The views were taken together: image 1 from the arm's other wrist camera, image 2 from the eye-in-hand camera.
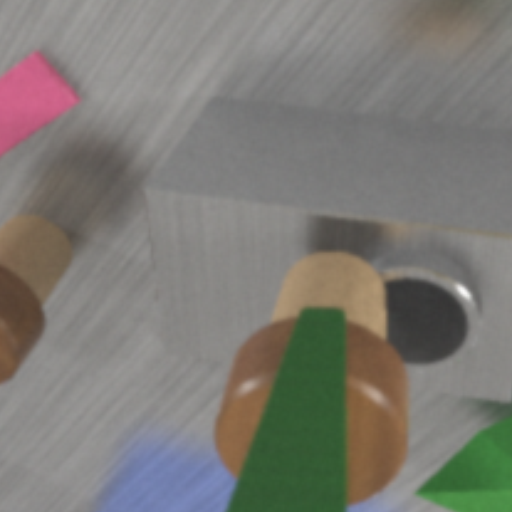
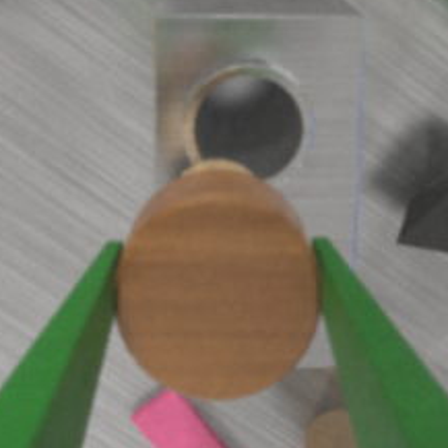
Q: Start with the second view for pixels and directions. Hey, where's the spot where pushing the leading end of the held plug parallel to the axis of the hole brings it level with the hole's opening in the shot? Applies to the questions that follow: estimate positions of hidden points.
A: (216, 205)
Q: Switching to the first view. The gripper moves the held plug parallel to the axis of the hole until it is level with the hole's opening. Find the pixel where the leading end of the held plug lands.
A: (336, 287)
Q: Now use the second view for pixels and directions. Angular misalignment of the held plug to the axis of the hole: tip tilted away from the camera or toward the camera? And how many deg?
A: away, 7.1 degrees
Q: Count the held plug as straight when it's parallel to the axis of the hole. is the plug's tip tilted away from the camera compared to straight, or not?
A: yes
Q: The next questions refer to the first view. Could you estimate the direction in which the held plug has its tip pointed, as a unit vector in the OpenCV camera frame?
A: [0.02, -0.53, 0.85]
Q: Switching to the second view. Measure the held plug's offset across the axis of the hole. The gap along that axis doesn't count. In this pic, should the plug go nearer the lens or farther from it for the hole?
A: Nearer
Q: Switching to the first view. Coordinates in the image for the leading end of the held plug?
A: (333, 294)
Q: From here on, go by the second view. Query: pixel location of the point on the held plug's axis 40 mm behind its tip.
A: (218, 287)
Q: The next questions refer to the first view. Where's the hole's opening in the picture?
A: (413, 322)
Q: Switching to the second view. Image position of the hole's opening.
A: (248, 129)
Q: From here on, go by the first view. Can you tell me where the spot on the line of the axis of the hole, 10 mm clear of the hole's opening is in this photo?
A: (406, 352)
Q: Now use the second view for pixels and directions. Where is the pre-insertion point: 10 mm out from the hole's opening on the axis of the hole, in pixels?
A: (252, 145)
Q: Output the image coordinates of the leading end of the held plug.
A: (217, 210)
